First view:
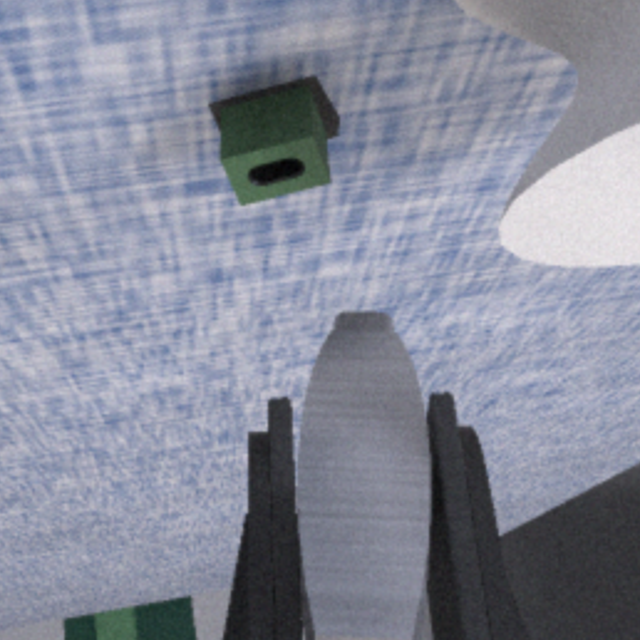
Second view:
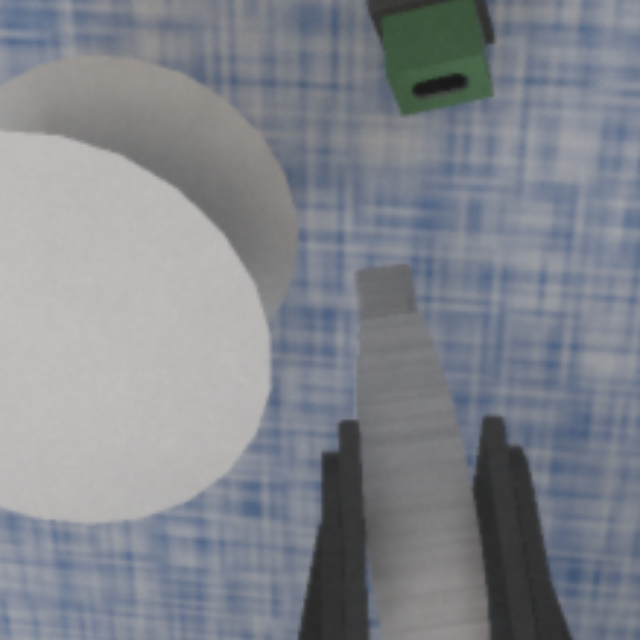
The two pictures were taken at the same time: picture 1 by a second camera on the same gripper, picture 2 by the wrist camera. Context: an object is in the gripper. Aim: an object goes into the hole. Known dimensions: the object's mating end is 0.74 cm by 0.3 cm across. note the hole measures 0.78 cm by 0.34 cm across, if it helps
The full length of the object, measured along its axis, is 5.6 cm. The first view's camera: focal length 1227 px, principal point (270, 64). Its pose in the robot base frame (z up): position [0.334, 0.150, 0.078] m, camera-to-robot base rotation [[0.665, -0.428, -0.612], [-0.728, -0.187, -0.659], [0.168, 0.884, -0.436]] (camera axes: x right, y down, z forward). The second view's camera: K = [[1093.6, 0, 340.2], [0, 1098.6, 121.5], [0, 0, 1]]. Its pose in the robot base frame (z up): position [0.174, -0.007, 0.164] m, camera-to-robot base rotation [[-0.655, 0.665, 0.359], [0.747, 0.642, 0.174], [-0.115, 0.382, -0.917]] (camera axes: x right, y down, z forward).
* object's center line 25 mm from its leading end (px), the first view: (363, 438)
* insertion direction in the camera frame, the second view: [-0.03, -0.77, 0.64]
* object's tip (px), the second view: (382, 268)
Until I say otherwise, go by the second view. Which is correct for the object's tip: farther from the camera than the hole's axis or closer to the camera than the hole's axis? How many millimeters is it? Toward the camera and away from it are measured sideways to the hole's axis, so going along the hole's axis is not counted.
0.1 mm farther
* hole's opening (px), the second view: (440, 86)
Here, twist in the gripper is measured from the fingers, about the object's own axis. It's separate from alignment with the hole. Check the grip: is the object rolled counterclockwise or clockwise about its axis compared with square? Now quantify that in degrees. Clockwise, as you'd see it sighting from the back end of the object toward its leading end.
1° clockwise
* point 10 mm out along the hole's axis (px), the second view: (446, 139)
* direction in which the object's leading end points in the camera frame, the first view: [0.07, -0.30, 0.95]
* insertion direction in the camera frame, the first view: [-0.03, -0.59, 0.81]
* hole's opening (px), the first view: (276, 172)
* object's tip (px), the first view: (363, 321)
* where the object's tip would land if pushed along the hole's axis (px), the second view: (371, 93)
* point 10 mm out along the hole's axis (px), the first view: (278, 219)
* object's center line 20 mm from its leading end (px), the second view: (405, 428)
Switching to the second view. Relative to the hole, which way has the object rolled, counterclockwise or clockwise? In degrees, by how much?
17° clockwise
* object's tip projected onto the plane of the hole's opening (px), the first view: (345, 164)
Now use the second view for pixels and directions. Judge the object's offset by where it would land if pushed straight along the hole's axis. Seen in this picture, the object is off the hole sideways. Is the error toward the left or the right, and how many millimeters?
Toward the left, 10.2 mm
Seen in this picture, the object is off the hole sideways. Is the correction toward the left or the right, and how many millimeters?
Toward the right, 10.2 mm
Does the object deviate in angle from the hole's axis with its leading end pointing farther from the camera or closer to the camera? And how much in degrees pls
19° closer
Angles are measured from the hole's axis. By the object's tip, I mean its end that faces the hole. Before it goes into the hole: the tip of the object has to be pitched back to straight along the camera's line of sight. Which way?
Away from the lens
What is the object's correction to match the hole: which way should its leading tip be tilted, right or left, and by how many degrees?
Right, 4 degrees
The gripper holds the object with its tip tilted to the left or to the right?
The tip is tilted to the left.
